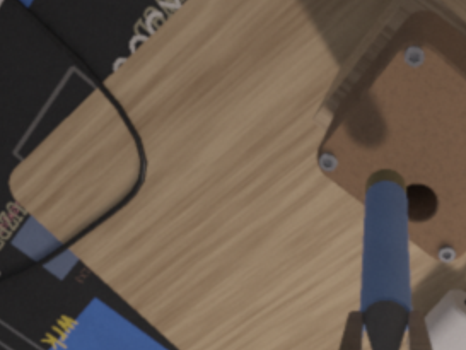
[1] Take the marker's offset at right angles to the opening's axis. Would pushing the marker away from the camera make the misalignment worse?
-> No
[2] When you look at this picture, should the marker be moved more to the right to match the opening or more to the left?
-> right
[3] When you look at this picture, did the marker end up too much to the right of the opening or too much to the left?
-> left
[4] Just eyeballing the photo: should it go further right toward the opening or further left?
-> It should go further right.
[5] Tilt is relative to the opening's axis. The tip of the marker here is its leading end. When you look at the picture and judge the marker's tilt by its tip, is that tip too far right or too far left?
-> The tip is too far left.
